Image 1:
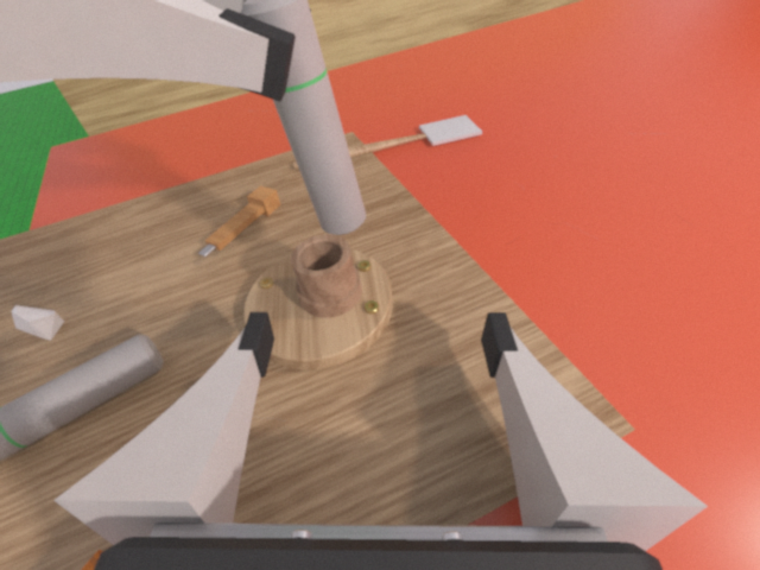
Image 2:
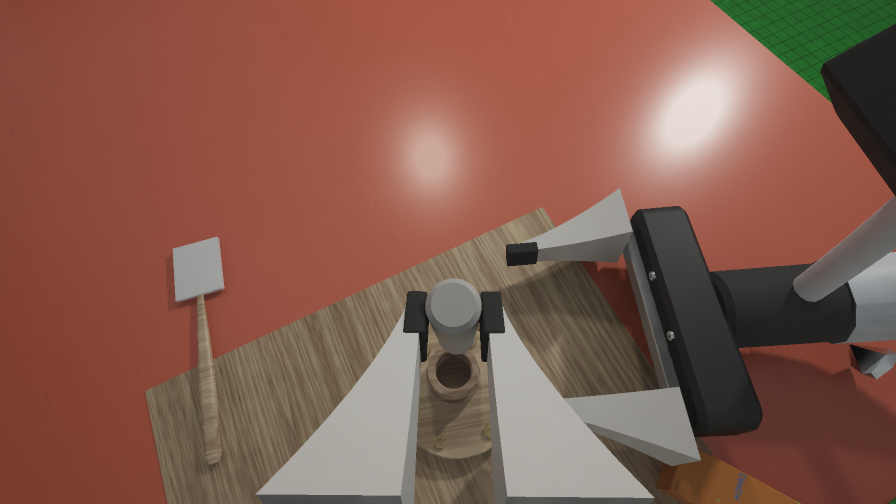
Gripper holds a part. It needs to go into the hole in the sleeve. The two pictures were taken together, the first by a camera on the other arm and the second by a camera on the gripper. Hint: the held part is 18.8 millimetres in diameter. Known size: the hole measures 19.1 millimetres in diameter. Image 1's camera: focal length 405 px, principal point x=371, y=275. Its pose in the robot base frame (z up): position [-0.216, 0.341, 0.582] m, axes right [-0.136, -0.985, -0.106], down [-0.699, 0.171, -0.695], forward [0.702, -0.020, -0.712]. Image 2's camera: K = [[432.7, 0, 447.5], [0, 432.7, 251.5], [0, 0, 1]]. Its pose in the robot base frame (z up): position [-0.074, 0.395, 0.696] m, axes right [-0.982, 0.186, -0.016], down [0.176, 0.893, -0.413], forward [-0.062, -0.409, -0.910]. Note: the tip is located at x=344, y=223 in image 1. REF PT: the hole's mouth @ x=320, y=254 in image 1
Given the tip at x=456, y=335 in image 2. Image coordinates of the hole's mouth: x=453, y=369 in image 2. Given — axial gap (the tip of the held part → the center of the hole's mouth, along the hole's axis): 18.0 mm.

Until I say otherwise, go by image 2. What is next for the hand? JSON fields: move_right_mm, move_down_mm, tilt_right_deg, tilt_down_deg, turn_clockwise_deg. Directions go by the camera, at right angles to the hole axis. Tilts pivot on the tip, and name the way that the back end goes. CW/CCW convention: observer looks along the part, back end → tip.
{"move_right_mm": -1.8, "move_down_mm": 13.8, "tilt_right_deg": 1, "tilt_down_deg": -6, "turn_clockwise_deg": 0}

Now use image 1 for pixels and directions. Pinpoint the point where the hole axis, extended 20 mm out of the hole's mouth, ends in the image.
x=310, y=218

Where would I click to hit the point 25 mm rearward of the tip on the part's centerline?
x=326, y=169

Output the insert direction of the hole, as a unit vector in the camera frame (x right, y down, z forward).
[0.11, 0.69, 0.71]

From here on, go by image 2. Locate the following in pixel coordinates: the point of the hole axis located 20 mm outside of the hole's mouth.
x=453, y=362

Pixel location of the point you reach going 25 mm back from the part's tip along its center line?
x=455, y=328

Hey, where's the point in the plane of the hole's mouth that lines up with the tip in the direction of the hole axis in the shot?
x=456, y=343

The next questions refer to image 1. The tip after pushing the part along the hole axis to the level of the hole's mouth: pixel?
x=350, y=255
